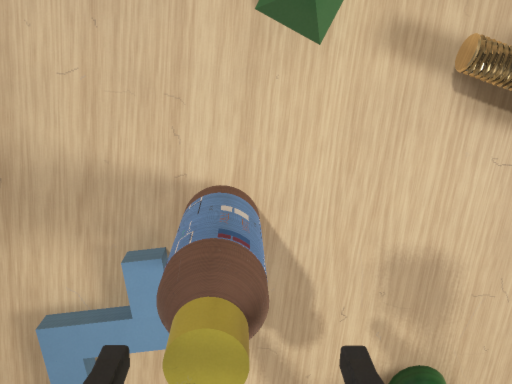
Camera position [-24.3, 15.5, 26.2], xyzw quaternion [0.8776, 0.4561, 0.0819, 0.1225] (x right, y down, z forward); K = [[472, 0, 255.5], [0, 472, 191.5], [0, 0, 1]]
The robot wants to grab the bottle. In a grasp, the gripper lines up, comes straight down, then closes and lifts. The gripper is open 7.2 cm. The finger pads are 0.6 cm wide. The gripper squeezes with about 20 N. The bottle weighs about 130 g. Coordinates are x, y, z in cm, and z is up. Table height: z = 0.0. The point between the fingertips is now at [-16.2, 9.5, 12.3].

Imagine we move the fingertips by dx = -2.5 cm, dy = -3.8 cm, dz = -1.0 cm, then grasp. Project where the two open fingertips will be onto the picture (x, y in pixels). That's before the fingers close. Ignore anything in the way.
[8, 345] and [209, 346]

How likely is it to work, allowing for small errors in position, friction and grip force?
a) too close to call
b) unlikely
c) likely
b

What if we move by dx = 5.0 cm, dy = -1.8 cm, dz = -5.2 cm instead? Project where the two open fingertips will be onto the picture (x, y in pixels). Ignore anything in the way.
[191, 380] and [340, 380]

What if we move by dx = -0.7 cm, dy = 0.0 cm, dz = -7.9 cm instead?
[156, 248] and [301, 249]

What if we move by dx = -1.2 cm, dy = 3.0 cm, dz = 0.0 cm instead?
[178, 283] and [397, 285]

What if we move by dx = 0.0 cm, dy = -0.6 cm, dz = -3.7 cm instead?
[138, 308] and [310, 309]

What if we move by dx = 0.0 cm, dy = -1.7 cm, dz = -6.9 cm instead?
[134, 284] and [282, 285]
